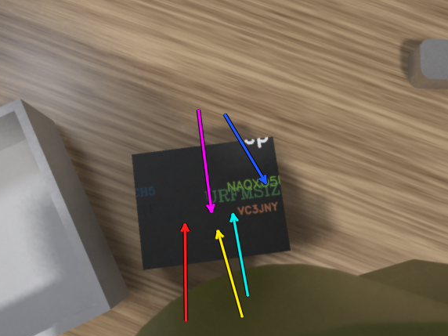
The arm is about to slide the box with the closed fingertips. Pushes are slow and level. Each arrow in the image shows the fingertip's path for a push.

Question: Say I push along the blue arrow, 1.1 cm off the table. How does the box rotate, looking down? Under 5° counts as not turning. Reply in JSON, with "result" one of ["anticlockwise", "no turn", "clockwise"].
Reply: {"result": "clockwise"}
